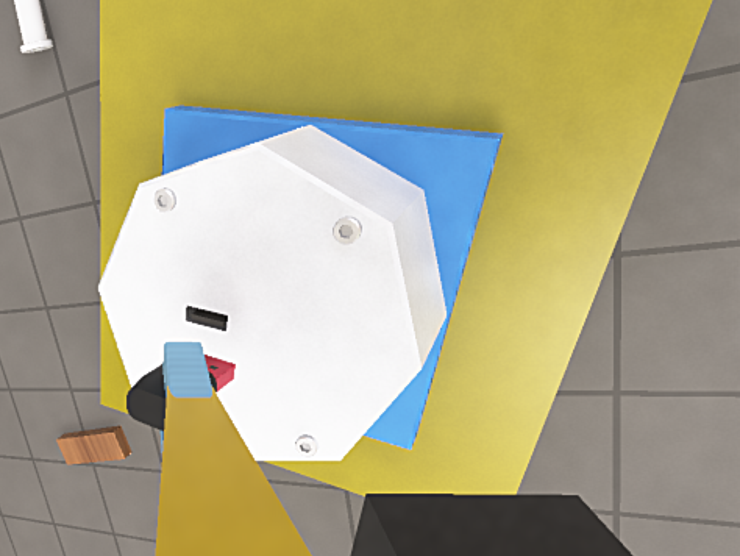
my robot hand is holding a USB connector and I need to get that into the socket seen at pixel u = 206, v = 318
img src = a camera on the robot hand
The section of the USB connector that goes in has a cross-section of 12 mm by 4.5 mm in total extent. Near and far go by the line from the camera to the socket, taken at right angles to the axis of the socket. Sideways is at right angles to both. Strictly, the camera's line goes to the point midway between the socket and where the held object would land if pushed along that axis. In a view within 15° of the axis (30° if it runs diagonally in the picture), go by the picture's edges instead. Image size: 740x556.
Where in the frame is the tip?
(214, 364)

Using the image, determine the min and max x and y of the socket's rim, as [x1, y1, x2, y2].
[185, 305, 228, 331]

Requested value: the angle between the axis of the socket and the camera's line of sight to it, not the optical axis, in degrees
33

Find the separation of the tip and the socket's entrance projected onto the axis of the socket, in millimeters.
13.0

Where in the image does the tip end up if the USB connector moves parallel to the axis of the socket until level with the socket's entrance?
(234, 345)

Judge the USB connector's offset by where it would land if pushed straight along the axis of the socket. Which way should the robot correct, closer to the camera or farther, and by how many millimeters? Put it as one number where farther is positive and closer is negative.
+1.1 mm

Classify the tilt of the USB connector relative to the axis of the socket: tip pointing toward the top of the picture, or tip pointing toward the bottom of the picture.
Down
